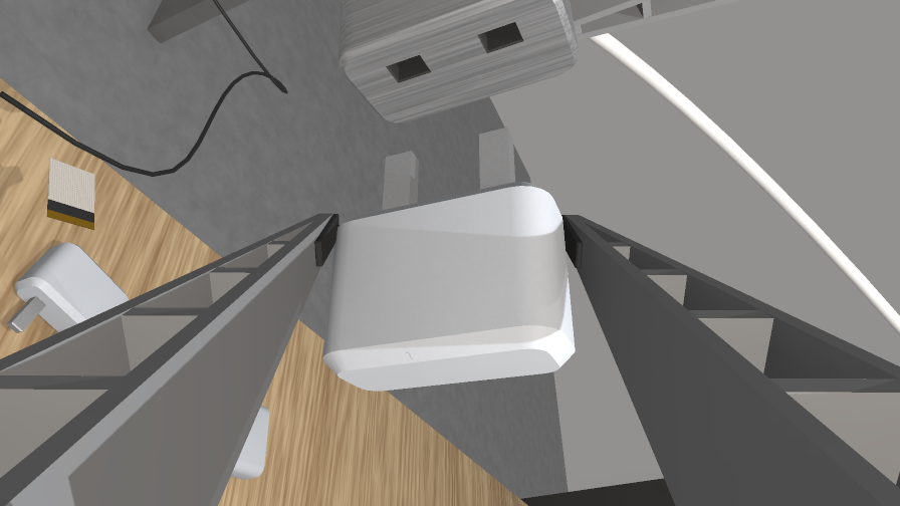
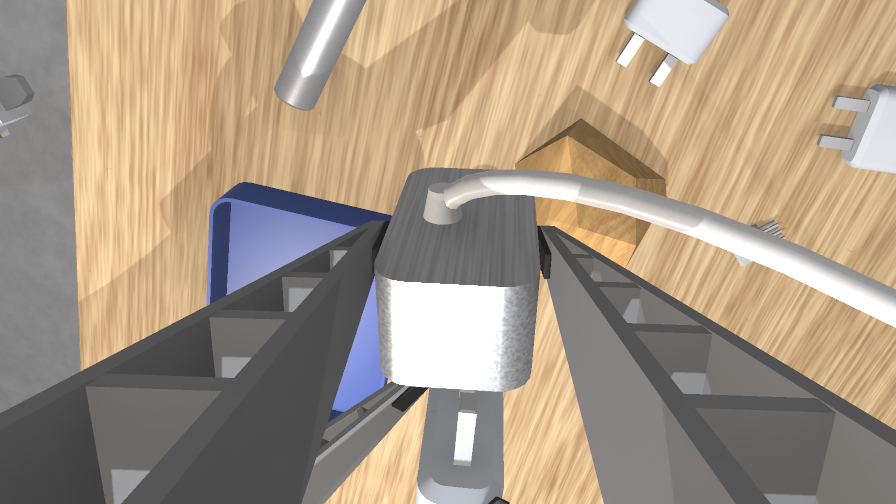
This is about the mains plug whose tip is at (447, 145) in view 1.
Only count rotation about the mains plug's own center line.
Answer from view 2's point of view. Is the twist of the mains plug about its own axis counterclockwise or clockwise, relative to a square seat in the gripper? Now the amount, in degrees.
Clockwise, 22°
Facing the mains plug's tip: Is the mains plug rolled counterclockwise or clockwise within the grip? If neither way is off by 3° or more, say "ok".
Clockwise
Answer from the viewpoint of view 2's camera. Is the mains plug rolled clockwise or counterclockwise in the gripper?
Clockwise
